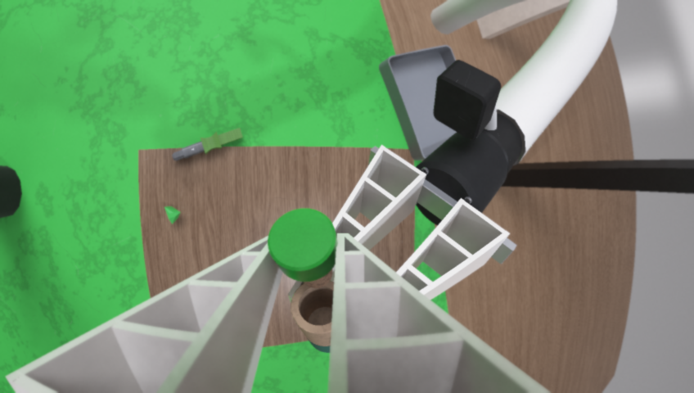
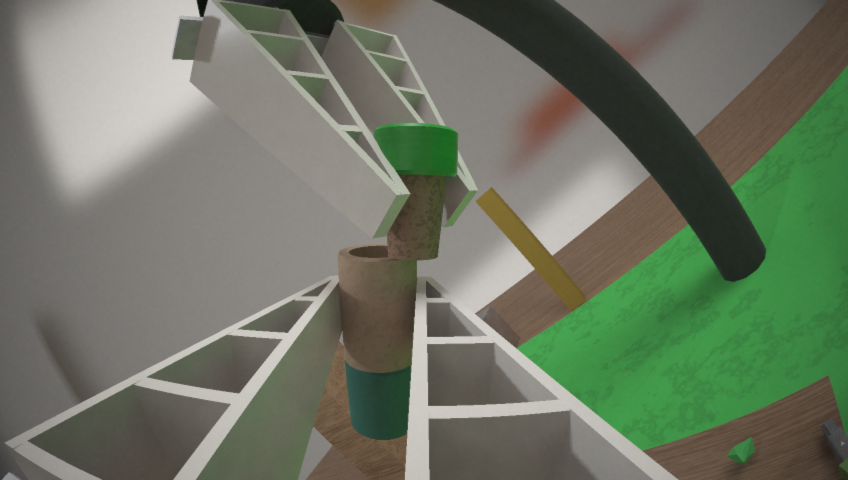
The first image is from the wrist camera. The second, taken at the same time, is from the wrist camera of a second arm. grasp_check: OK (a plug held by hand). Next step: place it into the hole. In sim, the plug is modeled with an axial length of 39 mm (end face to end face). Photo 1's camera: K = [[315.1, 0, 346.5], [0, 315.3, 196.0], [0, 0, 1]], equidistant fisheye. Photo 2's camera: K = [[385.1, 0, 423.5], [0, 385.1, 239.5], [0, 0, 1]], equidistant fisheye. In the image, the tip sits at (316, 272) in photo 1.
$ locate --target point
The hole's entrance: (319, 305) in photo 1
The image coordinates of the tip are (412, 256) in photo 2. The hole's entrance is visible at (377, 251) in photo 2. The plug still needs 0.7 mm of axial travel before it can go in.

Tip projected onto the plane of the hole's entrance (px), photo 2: (412, 258)
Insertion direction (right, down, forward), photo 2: [0.00, 0.98, 0.18]
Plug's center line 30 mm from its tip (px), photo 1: (304, 246)
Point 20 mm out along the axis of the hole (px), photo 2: (376, 191)

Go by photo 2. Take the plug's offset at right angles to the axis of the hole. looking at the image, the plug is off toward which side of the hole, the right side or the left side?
the right side

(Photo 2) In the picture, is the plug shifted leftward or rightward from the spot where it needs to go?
It's shifted rightward.
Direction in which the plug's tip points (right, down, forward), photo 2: [-0.02, 0.99, 0.12]

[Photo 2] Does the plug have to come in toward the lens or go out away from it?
out

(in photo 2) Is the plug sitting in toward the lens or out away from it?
in
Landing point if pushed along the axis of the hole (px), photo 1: (316, 273)
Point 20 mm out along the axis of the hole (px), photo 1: (315, 291)

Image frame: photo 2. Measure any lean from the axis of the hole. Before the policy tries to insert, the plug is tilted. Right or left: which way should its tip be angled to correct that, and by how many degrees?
Right, 2 degrees

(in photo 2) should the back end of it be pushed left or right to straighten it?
left

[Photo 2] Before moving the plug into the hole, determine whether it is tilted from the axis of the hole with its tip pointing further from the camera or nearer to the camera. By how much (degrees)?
Nearer, 4°
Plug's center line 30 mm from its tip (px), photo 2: (415, 157)
